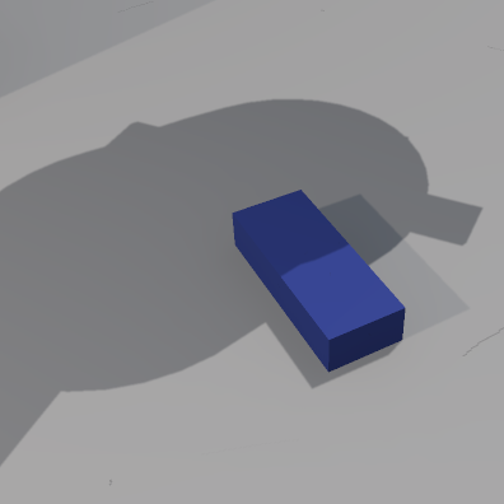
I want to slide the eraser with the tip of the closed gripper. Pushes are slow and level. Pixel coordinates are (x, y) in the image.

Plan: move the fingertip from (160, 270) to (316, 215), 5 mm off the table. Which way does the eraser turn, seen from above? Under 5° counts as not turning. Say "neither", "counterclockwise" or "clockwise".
clockwise
